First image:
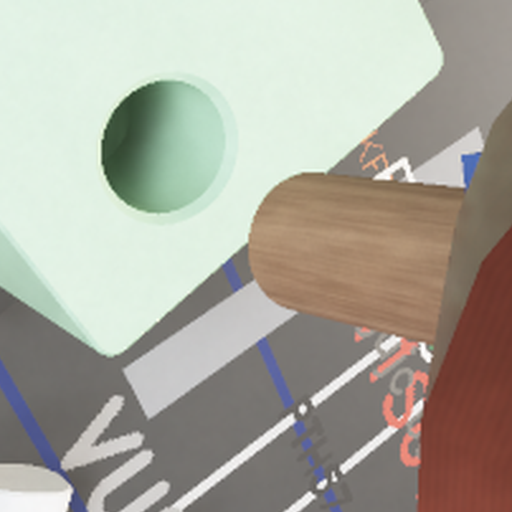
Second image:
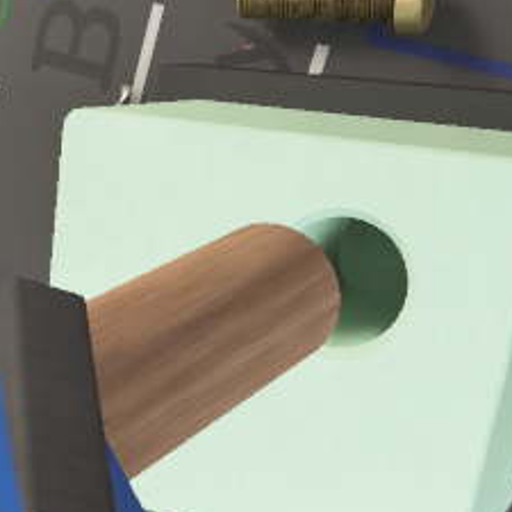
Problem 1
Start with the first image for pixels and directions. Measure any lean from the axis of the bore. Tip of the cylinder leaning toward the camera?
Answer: No
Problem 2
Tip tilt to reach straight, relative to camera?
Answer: 4° toward the camera.
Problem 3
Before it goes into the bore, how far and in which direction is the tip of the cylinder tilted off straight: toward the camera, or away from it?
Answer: 4° away from the camera
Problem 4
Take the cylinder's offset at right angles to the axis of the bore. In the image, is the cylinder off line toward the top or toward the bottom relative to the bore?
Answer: Toward the bottom
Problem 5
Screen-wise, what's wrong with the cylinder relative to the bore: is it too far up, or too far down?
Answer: It's too far down on the screen.
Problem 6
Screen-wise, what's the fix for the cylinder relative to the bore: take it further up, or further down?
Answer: Take it further up on the screen.
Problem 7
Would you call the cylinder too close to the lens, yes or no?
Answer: No
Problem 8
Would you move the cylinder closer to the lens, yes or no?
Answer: Yes
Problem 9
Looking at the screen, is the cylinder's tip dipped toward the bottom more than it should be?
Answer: Yes
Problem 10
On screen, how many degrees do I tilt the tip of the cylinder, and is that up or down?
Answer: 7°, up
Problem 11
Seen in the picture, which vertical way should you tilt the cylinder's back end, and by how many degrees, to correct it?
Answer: Down, 7°
